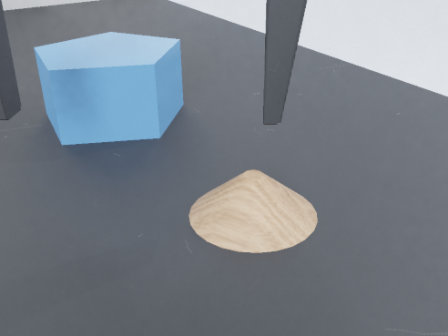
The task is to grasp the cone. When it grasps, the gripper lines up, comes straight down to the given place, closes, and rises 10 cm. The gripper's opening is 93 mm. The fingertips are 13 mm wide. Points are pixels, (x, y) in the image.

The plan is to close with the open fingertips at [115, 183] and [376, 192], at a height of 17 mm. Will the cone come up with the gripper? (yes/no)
no
